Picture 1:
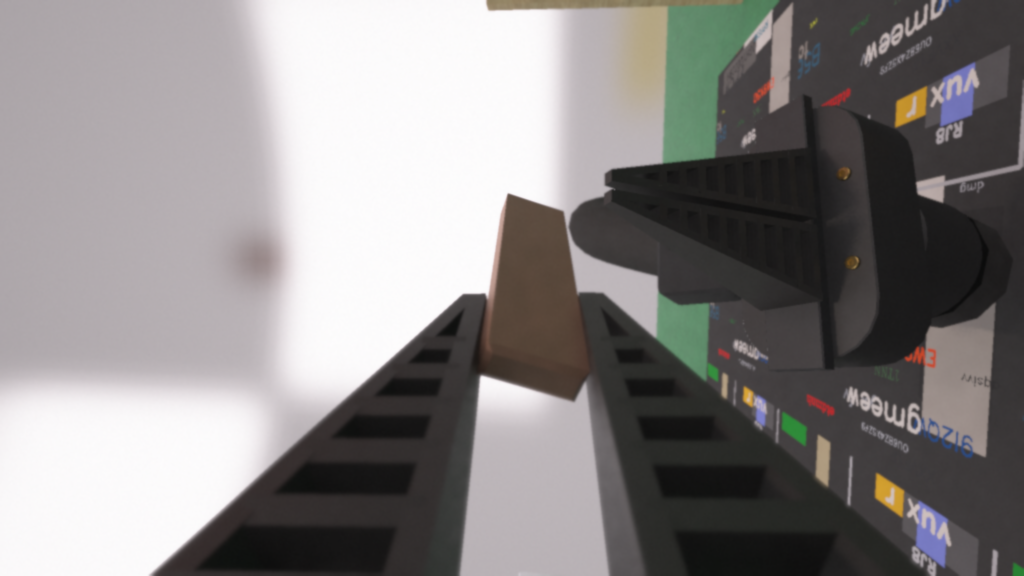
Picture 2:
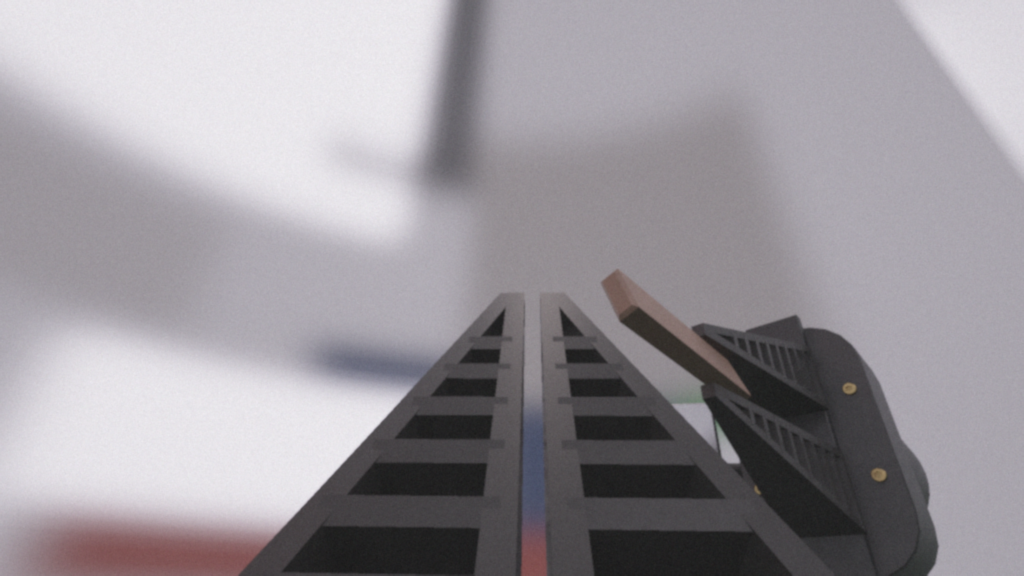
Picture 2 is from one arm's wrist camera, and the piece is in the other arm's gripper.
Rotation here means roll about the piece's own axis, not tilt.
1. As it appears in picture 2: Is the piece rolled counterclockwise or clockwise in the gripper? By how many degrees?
Counterclockwise, 20°
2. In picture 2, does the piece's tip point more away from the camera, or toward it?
Toward
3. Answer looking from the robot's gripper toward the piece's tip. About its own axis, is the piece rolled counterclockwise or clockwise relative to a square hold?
Clockwise
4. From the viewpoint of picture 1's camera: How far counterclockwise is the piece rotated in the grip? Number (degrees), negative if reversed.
-20
